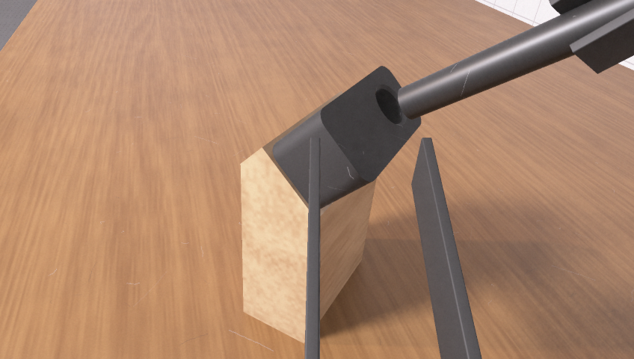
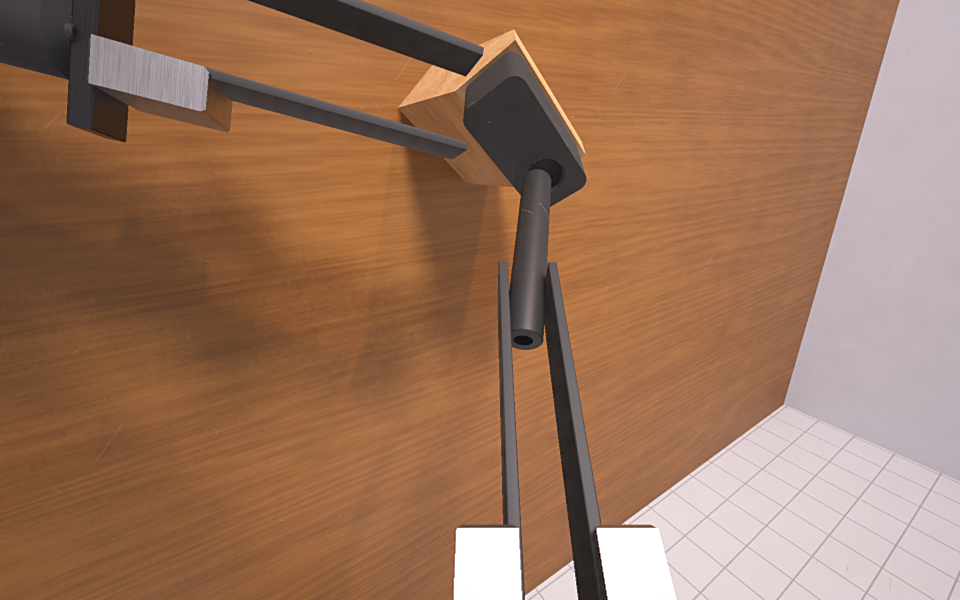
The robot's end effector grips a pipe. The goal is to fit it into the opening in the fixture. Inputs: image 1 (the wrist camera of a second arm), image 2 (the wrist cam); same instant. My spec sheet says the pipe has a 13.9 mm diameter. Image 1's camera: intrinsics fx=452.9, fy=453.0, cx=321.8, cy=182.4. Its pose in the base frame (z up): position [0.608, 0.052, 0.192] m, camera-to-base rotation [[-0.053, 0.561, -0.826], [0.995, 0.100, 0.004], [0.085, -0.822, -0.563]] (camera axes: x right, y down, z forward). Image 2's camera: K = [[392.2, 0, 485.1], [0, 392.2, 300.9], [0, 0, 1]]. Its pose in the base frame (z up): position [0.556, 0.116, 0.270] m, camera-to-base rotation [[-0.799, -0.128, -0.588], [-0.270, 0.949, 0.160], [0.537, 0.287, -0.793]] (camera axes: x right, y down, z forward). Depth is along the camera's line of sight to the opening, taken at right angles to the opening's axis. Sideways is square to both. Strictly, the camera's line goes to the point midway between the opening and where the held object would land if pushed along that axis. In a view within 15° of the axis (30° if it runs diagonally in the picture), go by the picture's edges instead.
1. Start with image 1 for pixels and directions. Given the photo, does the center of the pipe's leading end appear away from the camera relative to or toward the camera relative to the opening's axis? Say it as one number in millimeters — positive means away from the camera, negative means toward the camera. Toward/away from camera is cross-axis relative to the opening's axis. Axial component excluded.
-4.9
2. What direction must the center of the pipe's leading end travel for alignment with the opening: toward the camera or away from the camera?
away
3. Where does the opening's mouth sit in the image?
(391, 104)
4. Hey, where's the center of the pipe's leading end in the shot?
(407, 103)
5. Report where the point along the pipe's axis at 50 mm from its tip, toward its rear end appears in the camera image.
(530, 50)
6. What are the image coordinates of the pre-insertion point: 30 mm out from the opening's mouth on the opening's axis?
(449, 66)
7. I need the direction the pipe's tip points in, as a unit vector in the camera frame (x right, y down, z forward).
[-0.73, 0.25, 0.64]
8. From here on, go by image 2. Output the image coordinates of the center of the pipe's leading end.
(536, 181)
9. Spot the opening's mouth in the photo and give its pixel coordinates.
(545, 176)
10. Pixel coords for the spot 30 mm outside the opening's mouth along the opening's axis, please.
(552, 212)
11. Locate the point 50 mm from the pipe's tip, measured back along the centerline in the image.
(530, 257)
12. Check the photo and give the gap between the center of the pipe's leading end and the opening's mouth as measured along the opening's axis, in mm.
9.0 mm
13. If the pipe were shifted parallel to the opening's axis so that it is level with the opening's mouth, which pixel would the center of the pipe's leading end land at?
(535, 171)
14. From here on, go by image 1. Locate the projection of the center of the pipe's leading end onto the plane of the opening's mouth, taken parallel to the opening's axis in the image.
(390, 114)
